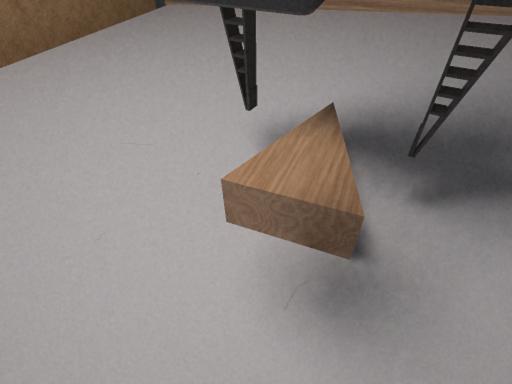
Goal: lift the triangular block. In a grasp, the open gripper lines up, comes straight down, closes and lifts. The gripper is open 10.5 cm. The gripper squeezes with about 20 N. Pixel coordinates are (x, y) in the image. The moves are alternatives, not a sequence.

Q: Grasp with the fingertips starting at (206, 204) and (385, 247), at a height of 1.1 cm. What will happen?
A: It's held firmly, and lifts cleanly.

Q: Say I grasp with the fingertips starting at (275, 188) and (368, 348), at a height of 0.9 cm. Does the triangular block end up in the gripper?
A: No.

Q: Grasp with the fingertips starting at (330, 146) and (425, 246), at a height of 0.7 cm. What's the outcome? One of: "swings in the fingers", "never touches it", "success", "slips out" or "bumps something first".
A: bumps something first

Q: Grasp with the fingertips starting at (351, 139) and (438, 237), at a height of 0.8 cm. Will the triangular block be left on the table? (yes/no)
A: yes

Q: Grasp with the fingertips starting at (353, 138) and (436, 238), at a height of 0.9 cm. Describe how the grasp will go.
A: The fingers miss it, and close on air.

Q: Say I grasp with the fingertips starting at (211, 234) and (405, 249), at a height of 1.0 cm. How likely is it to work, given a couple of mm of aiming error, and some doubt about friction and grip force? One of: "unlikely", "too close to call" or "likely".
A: too close to call
